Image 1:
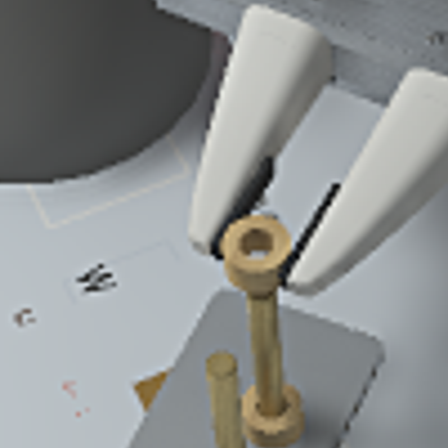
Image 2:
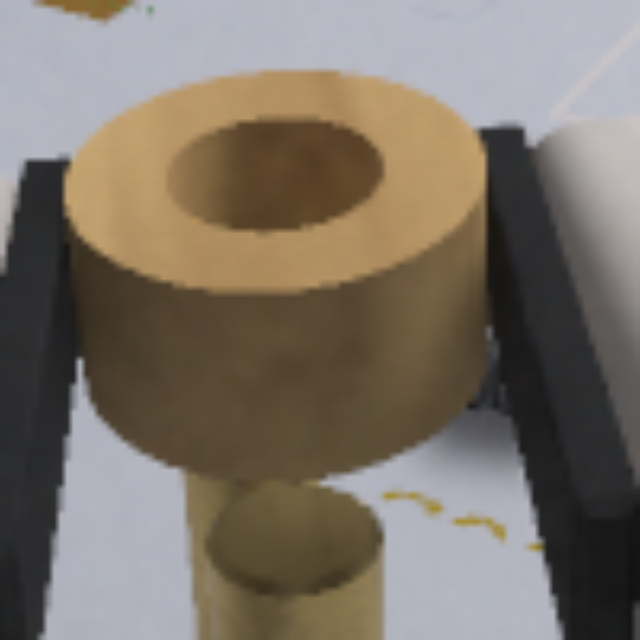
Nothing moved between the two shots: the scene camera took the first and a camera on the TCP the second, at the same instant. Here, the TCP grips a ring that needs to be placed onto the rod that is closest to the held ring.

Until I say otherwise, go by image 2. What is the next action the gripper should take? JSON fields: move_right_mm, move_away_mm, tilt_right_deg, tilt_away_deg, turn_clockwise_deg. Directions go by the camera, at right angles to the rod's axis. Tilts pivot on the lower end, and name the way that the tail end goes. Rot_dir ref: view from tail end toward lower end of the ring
{"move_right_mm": 0.0, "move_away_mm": 0.0, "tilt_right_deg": 0, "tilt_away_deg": 0, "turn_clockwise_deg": 0}
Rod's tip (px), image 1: (261, 290)
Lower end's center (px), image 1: (258, 266)
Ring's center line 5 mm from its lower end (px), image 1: (257, 254)
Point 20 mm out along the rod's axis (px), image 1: (256, 242)
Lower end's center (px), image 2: (285, 361)
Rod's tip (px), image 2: (294, 531)
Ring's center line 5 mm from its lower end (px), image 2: (280, 267)
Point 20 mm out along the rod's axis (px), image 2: (274, 165)
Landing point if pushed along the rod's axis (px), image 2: (294, 531)
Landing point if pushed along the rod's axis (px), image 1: (260, 290)
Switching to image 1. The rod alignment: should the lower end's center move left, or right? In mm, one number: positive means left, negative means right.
0
